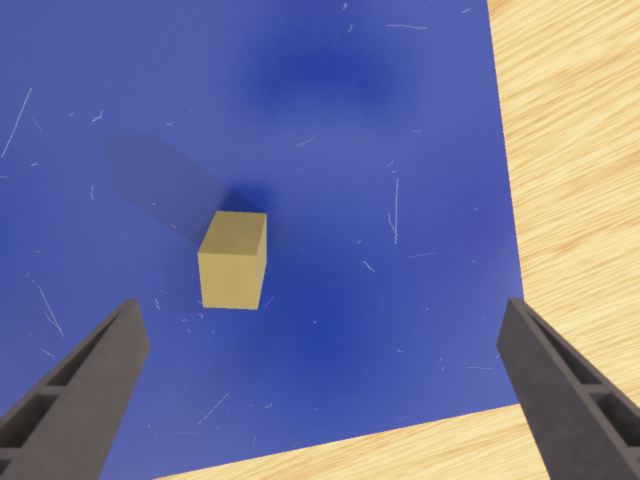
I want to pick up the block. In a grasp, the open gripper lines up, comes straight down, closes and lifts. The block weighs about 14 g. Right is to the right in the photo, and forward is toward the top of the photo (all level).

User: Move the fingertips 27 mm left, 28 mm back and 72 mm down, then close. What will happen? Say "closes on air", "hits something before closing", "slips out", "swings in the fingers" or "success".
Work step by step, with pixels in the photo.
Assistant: Open fingertips: (152, 254) and (352, 253)
Their height above the table: 15 mm
Way in: clear.
The fingers overlap it by 17 mm from their tips.
Width at the pads: 20 mm
Once gripped, the pads press on it head-on.
Weight: about 14 g
Center of mass: (236, 258), 1 mm horizontally from the middle of where it's gripped
The pads can hold that.
Answer: success

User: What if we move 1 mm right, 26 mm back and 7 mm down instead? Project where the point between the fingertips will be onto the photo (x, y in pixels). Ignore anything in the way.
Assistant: (327, 380)

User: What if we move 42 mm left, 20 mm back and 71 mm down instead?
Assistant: (211, 237)
